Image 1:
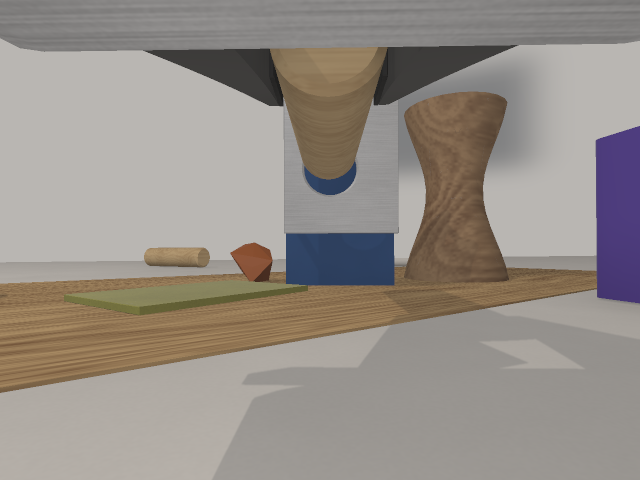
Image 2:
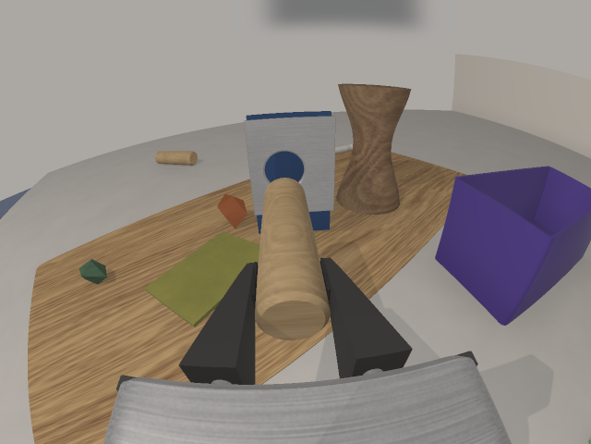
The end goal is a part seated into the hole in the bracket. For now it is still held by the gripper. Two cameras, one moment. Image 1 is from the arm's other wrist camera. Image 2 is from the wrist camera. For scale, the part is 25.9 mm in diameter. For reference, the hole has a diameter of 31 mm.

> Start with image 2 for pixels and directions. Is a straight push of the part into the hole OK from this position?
Yes. It's lined up and straight, so push it straight in.
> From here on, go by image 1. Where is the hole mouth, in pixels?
(330, 168)
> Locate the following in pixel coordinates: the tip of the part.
(328, 152)
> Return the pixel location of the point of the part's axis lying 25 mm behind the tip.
(328, 137)
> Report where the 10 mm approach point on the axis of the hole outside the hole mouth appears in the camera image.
(330, 164)
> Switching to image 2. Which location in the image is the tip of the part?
(284, 195)
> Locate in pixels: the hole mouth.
(284, 170)
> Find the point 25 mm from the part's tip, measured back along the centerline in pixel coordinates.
(285, 214)
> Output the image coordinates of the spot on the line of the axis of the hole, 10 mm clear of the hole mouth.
(284, 175)
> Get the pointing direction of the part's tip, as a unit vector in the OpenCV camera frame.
[-0.06, -0.51, 0.86]
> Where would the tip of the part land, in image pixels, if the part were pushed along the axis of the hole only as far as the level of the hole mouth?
(283, 172)
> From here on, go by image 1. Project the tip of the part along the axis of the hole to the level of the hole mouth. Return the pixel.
(328, 171)
